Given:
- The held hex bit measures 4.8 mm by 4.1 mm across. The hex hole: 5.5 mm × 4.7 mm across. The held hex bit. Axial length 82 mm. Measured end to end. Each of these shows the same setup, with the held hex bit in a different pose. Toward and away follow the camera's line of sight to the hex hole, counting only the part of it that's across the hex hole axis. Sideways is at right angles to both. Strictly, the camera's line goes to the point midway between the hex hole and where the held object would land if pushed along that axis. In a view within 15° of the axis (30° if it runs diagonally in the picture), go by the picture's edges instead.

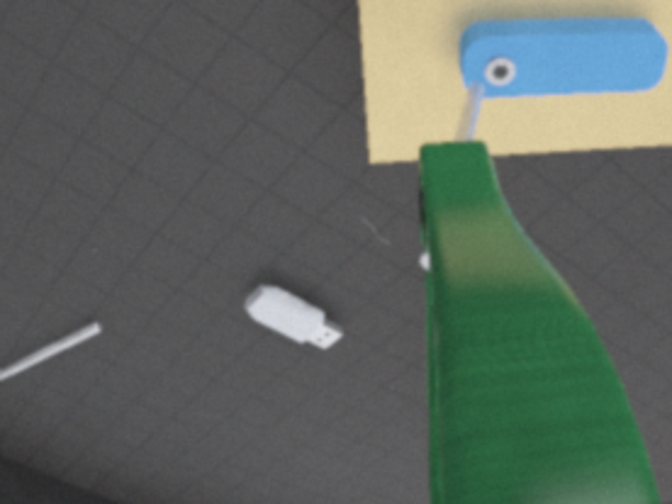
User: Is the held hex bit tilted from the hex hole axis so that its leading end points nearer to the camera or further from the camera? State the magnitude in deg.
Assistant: Further, 11 degrees
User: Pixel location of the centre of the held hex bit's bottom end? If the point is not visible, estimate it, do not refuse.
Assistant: (476, 88)
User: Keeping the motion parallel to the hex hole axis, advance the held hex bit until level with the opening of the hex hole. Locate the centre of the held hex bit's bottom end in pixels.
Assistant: (472, 74)

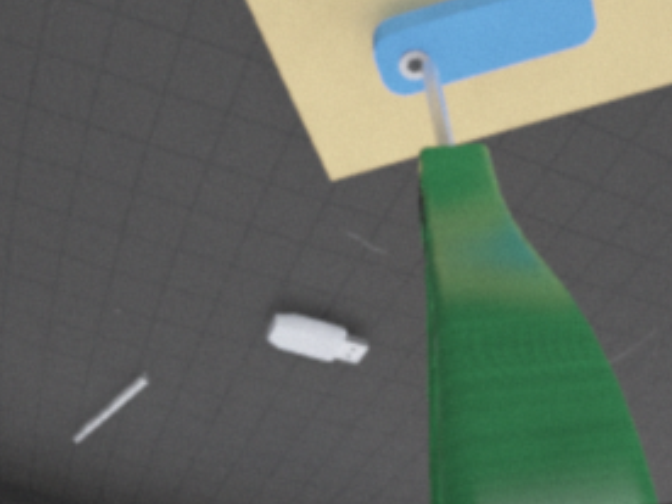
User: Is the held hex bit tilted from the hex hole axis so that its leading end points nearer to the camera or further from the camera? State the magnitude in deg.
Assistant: 0 degrees
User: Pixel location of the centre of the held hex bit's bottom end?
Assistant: (428, 66)
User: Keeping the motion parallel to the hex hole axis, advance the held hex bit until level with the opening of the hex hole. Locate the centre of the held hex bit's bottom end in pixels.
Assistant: (427, 62)

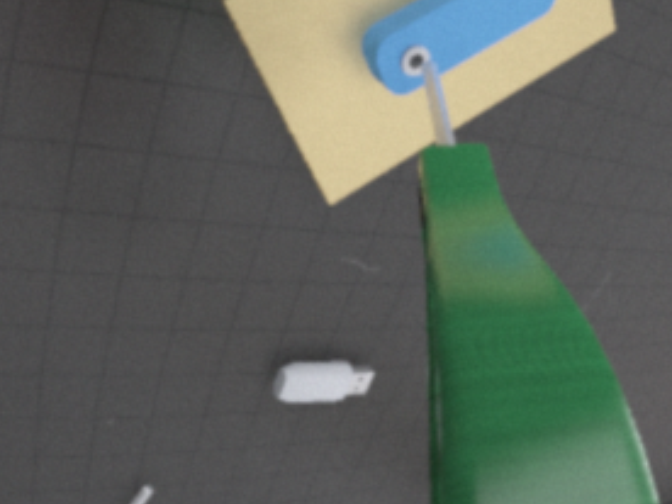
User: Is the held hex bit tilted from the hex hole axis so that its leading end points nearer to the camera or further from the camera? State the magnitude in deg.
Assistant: Further, 15 degrees
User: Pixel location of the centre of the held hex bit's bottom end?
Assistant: (429, 66)
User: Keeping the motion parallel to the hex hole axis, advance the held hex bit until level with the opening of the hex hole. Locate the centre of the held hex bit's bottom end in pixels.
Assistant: (415, 56)

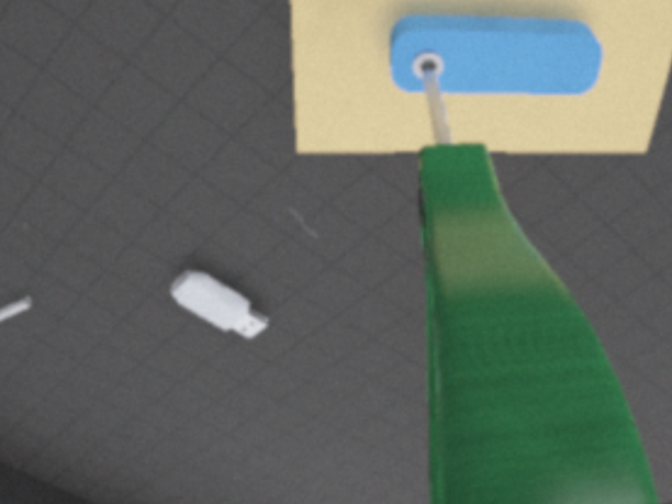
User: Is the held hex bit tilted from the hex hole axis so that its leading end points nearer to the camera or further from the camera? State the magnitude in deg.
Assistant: Further, 3 degrees
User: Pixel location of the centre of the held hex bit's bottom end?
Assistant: (429, 76)
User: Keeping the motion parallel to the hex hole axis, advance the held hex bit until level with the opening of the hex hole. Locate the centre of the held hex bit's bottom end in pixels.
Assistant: (426, 63)

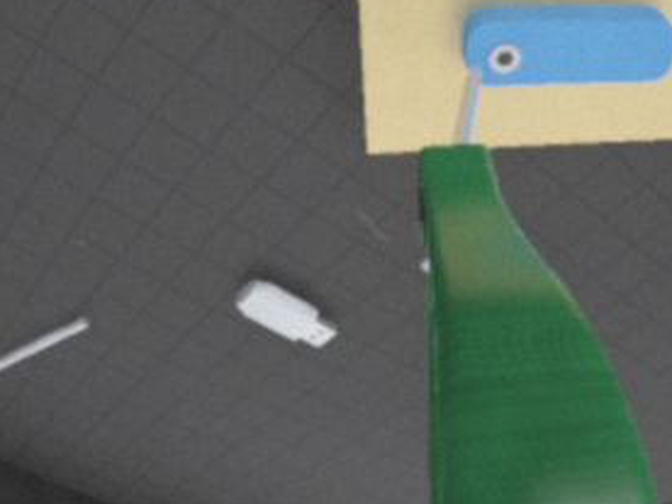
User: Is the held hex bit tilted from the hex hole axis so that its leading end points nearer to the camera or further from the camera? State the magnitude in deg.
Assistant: Further, 6 degrees
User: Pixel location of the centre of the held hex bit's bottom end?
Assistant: (474, 72)
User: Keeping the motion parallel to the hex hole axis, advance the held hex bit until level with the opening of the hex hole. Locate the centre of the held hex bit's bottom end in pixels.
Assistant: (473, 68)

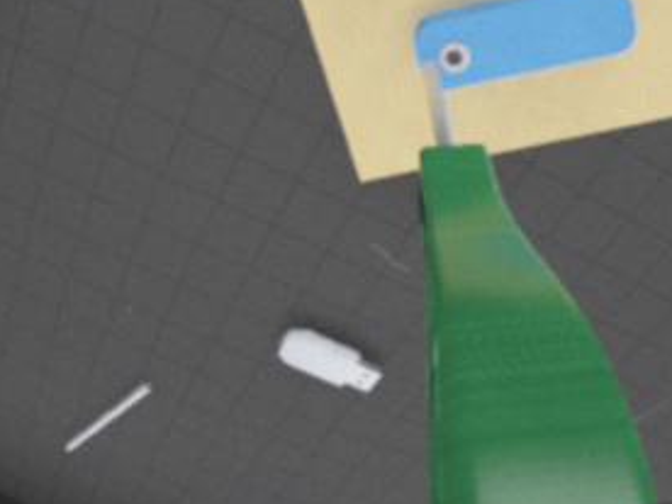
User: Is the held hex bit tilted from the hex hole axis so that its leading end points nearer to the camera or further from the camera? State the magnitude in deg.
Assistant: Nearer, 9 degrees
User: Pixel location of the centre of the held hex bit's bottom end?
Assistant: (429, 66)
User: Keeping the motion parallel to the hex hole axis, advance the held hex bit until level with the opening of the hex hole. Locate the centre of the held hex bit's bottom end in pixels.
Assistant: (428, 61)
